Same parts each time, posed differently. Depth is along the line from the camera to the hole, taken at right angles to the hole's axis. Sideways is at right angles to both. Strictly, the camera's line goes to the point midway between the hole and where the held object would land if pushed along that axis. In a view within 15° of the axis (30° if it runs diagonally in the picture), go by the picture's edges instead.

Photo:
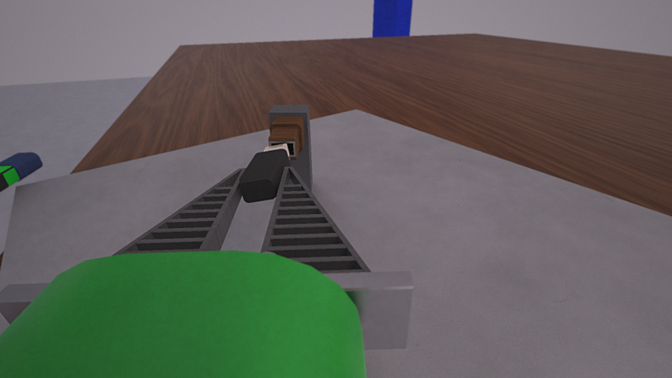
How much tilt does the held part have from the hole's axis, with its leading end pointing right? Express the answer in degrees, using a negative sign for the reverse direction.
2

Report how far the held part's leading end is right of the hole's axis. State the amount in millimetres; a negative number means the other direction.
-2.1

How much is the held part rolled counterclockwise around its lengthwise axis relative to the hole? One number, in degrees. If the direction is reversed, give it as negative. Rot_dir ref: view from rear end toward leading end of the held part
10
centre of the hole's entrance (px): (282, 149)
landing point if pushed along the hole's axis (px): (278, 148)

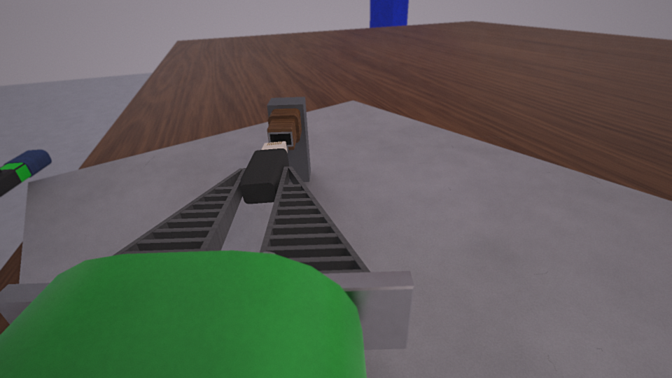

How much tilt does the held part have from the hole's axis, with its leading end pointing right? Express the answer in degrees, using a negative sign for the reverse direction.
0

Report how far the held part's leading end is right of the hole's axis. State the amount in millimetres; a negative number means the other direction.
-0.9

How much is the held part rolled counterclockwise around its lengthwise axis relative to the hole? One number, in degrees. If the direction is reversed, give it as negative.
3
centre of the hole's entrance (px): (280, 139)
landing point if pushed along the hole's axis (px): (279, 137)

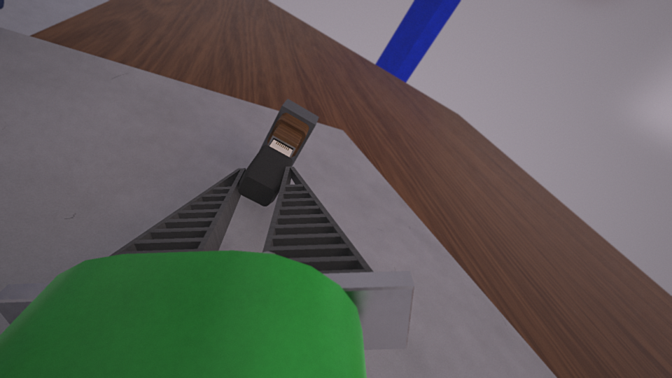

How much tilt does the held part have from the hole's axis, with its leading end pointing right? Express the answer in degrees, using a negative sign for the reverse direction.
0

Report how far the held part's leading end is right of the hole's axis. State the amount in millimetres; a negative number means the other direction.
0.2

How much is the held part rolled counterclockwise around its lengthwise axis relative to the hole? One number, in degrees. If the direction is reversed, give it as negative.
0
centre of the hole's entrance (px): (280, 148)
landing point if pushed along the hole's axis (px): (281, 148)
